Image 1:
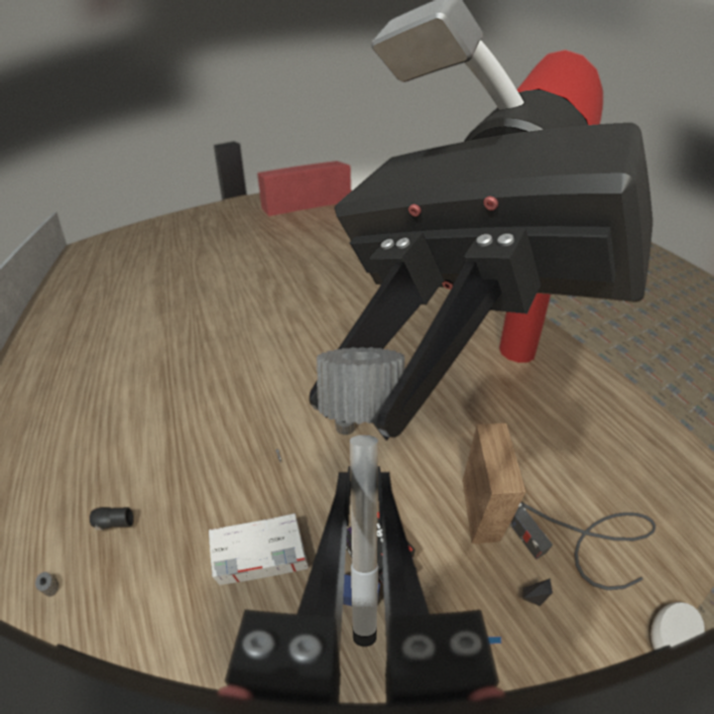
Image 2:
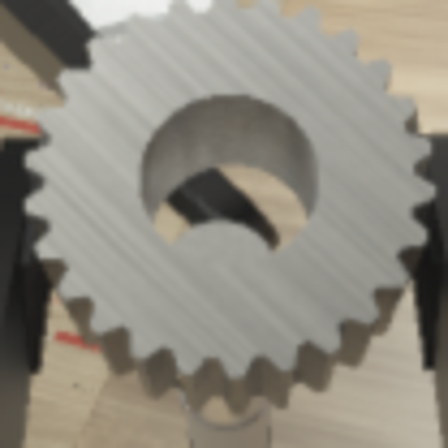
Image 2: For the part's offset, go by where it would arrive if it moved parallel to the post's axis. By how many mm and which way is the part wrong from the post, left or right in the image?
1.0 mm right
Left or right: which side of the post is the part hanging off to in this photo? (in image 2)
right
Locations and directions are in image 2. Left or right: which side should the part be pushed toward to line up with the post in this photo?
left
